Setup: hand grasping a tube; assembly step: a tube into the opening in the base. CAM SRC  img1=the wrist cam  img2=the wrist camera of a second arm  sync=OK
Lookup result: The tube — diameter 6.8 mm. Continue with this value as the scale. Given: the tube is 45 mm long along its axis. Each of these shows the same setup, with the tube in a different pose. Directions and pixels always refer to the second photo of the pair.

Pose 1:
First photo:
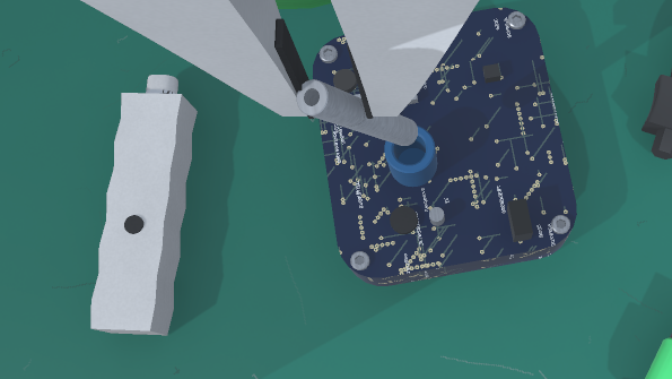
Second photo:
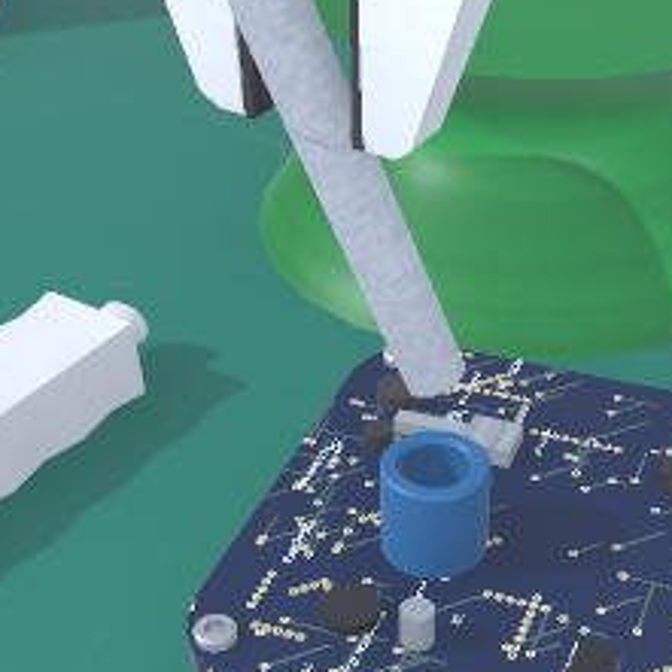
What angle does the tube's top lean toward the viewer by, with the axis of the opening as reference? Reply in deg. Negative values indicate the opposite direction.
1.4
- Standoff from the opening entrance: 11.8 mm

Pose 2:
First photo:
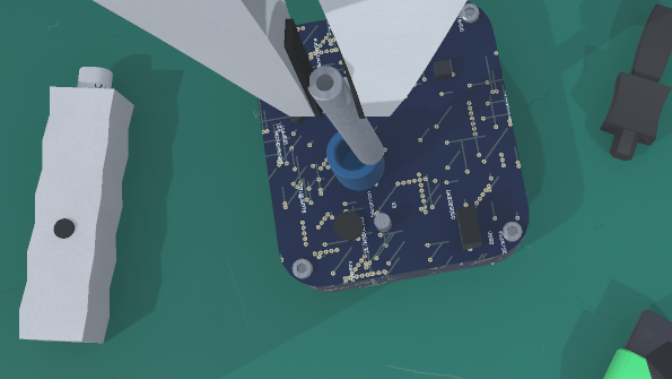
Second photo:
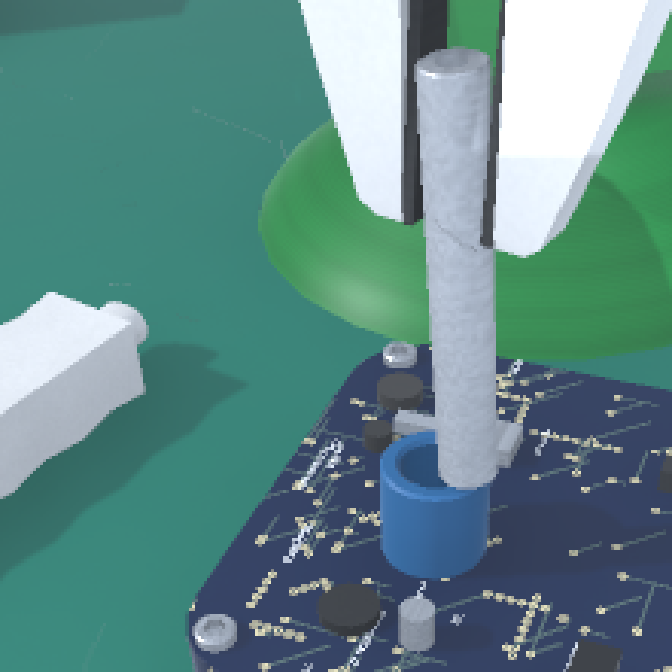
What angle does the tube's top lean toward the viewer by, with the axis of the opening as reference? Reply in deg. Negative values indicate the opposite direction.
-2.0
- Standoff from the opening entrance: 0.4 mm

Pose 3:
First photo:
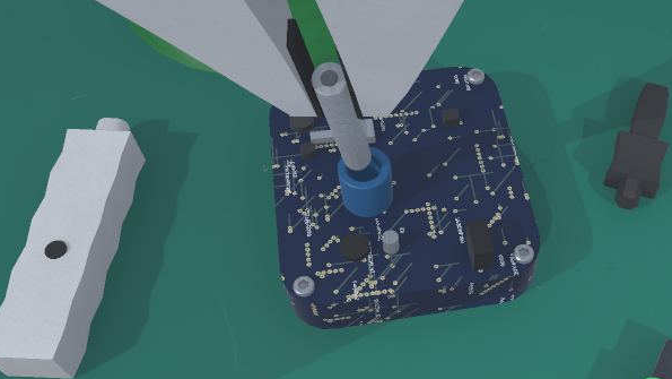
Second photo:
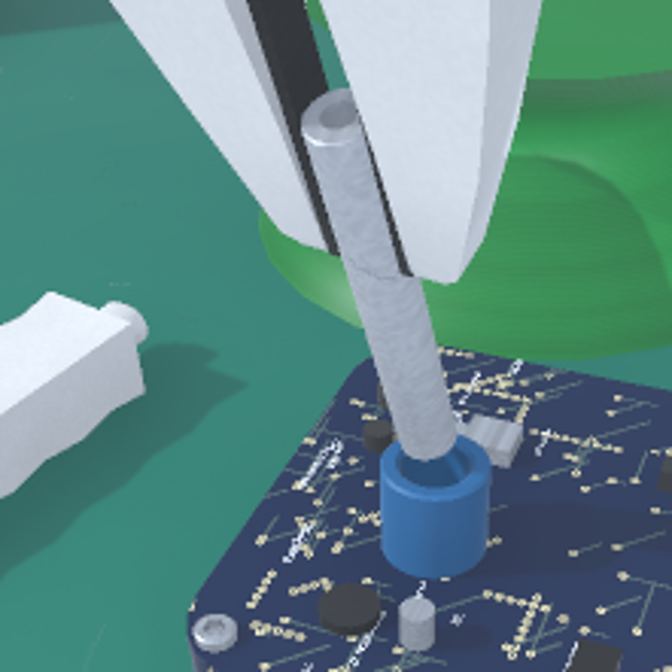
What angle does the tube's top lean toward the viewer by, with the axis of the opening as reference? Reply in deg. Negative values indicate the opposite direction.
16.6
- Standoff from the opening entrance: 2.6 mm
